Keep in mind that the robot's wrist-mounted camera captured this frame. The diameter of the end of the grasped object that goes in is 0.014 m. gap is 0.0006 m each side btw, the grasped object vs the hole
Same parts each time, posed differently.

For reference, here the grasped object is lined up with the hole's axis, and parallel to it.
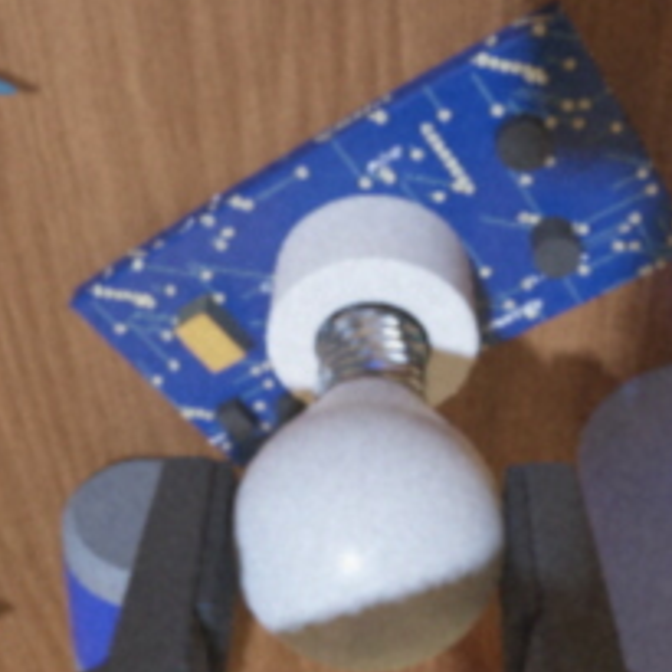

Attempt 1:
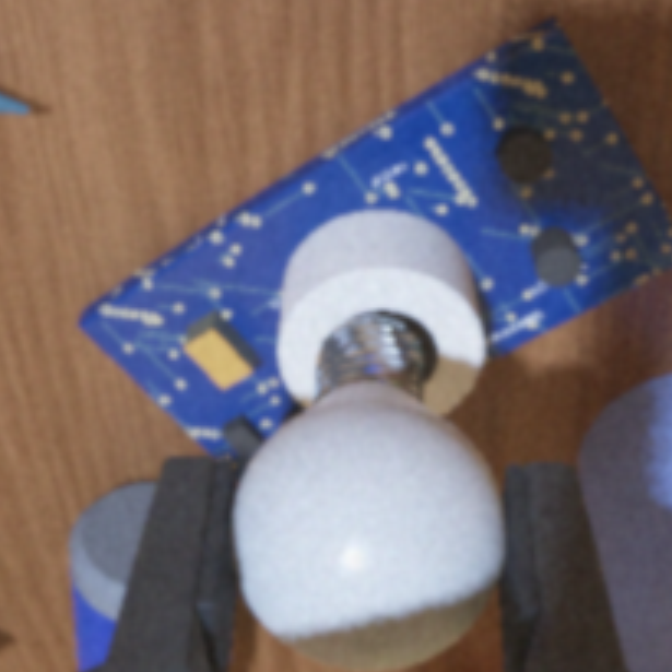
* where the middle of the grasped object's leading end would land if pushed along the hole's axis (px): (368, 349)
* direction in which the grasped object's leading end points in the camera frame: [0.00, -0.68, 0.74]

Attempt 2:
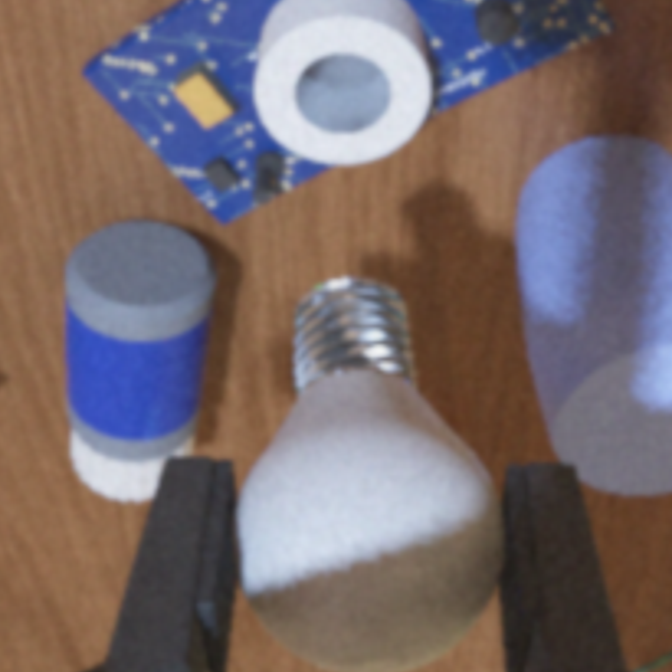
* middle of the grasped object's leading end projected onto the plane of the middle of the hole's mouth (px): (348, 110)
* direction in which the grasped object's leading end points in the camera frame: [-0.07, -0.87, 0.50]

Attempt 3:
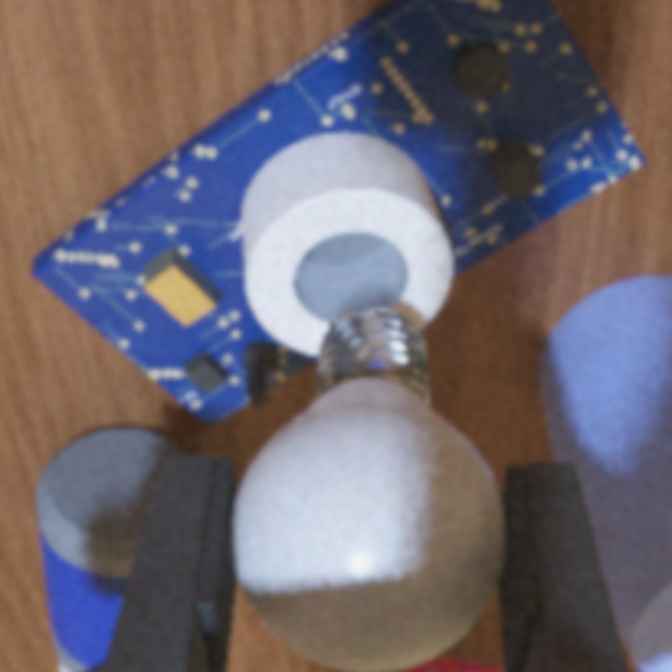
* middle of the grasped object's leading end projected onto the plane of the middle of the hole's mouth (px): (364, 313)
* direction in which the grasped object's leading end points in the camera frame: [0.01, -0.72, 0.69]

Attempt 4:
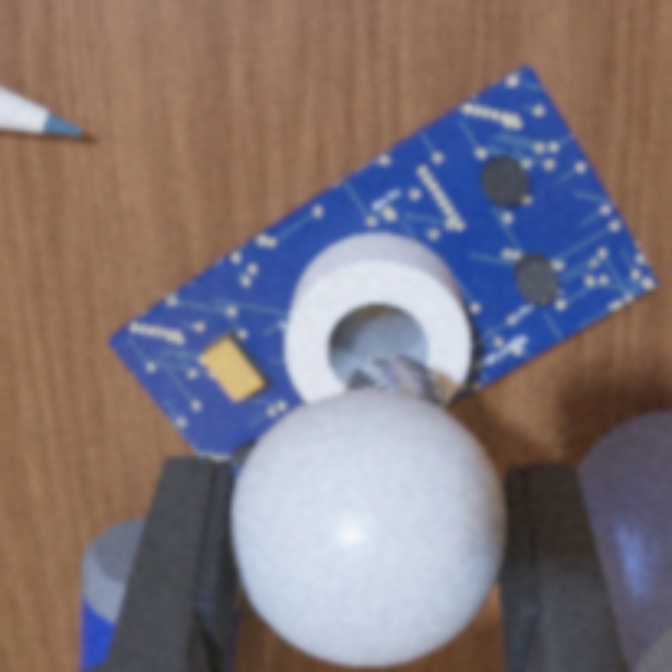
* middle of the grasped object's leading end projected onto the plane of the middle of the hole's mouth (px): (393, 353)
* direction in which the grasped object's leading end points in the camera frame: [0.11, -0.49, 0.87]

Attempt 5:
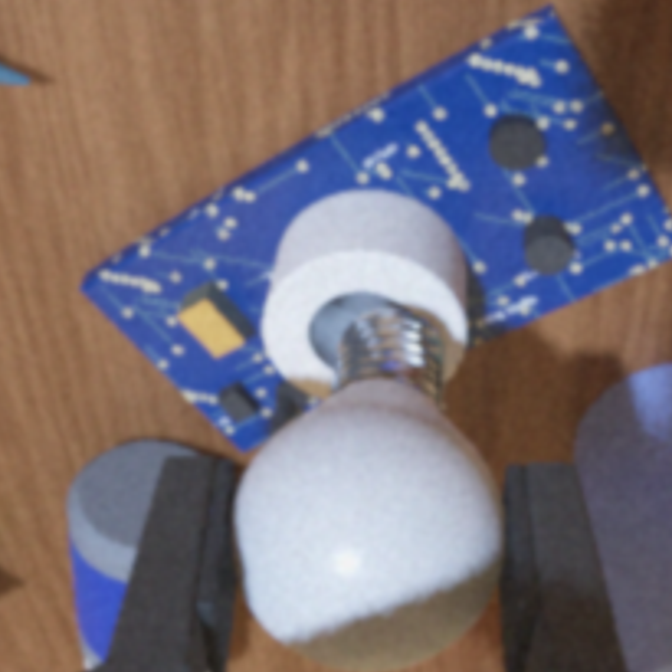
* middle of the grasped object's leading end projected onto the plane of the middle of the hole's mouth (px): (394, 328)
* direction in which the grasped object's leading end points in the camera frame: [0.09, -0.71, 0.69]

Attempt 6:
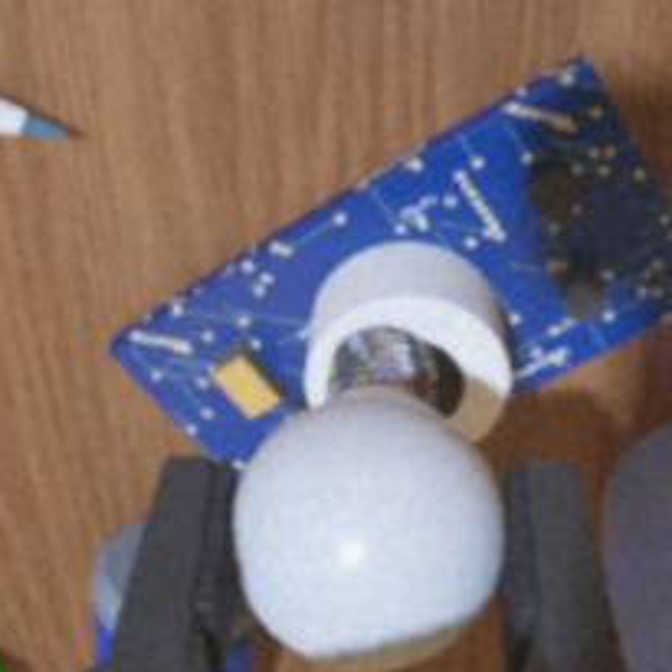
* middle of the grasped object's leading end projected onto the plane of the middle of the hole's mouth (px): (382, 364)
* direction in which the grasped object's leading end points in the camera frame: [0.05, -0.64, 0.77]

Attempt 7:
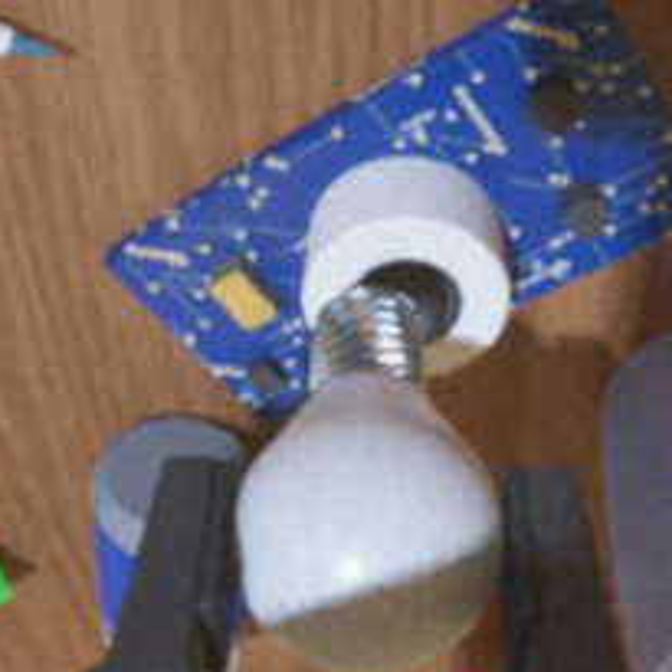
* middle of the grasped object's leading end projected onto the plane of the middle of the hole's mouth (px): (368, 293)
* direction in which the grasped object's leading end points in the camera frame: [0.00, -0.82, 0.58]
